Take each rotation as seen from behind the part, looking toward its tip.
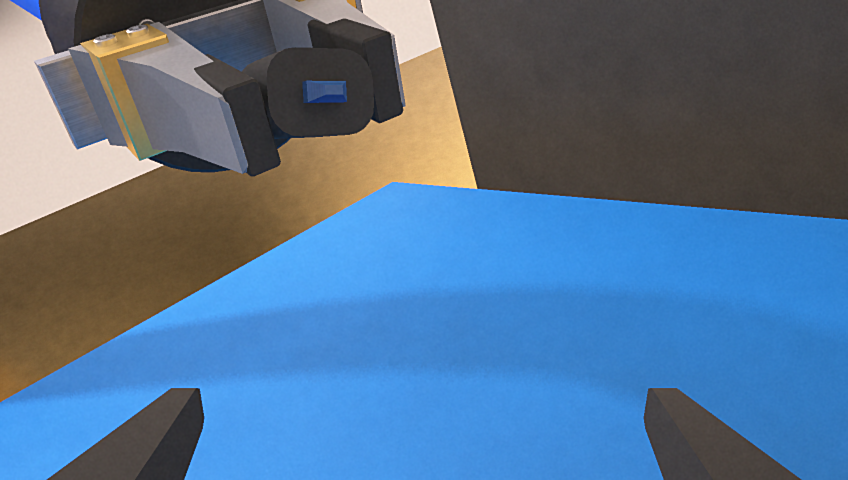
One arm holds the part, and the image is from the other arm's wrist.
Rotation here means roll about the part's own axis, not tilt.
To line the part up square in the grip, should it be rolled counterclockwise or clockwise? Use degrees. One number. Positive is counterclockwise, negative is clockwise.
-18.6
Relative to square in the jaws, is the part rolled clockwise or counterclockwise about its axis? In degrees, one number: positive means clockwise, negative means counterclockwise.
-18.6
